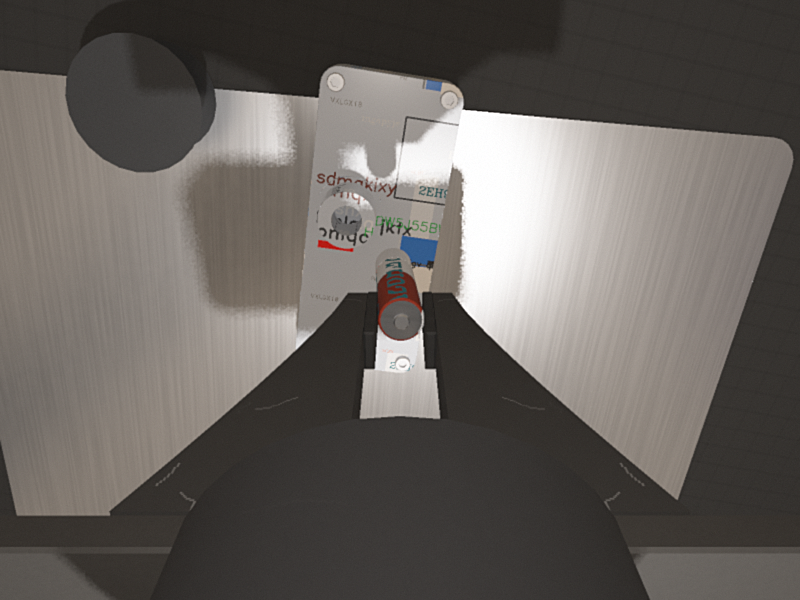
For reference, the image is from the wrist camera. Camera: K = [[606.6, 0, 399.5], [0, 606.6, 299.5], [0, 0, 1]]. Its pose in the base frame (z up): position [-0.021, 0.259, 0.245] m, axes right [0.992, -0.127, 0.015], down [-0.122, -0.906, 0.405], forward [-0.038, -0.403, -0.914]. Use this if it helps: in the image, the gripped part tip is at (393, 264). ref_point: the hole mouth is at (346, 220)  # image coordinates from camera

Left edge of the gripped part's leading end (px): (376, 263)
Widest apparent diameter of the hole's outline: 31 px
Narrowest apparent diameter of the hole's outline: 30 px
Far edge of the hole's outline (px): (345, 235)
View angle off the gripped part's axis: 17°
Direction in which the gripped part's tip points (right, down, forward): [-0.05, -0.34, 0.94]
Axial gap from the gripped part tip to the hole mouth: 45 mm
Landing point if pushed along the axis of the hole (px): (392, 221)
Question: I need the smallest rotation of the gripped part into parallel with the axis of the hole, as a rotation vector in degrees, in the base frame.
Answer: [4, -3, 0]
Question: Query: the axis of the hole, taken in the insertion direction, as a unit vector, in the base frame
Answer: [0.00, 0.00, -1.00]
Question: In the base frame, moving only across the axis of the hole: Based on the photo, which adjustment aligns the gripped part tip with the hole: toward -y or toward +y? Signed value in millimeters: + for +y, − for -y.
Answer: 2
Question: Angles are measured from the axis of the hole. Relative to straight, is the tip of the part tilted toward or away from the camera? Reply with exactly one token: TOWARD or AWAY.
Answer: AWAY
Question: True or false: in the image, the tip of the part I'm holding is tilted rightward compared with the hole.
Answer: False
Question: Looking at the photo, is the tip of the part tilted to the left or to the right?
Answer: To the left.
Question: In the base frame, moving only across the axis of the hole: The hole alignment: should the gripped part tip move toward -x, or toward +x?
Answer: -x
